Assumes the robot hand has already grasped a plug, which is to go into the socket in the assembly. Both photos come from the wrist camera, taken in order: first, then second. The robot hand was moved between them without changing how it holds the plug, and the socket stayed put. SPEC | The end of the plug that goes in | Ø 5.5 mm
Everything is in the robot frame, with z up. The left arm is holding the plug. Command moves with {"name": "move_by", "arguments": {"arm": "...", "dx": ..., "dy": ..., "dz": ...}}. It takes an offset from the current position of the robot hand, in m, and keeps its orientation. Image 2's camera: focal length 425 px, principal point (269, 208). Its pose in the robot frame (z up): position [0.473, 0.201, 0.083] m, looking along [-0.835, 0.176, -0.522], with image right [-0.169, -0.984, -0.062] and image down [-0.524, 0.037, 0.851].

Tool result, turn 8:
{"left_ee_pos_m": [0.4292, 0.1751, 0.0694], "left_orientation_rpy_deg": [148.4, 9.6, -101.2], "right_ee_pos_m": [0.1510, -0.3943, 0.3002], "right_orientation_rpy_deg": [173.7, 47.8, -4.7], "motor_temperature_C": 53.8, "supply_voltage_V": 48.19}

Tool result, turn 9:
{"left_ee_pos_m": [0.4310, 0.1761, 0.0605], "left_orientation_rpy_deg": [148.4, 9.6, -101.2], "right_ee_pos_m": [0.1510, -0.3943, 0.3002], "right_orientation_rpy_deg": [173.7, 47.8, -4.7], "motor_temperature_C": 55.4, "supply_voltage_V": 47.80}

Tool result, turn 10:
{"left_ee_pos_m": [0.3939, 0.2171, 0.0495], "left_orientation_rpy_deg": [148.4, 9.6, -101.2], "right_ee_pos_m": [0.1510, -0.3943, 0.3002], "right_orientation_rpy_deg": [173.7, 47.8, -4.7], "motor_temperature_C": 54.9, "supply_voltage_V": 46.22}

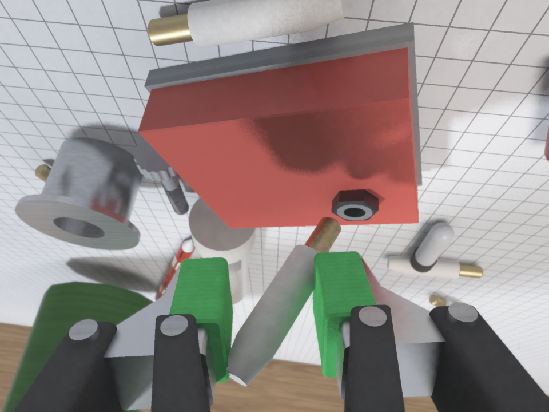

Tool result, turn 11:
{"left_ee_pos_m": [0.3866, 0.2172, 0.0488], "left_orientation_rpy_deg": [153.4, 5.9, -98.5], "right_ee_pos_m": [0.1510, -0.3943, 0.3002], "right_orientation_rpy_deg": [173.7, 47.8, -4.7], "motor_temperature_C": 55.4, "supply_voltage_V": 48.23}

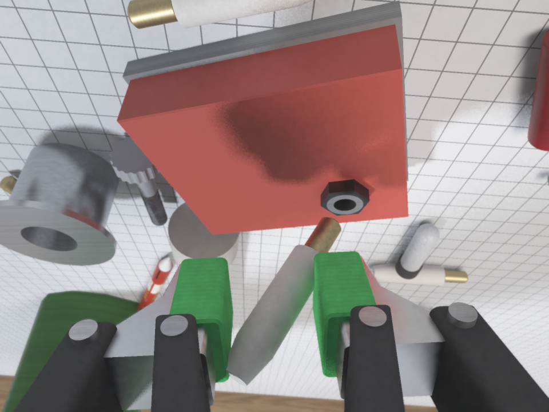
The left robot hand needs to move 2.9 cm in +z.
{"name": "move_by", "arguments": {"arm": "left", "dx": 0.0000, "dy": 0.0000, "dz": 0.0290}}
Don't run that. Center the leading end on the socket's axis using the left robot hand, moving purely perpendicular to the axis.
{"name": "move_by", "arguments": {"arm": "left", "dx": -0.0069, "dy": -0.0030, "dz": 0.0000}}
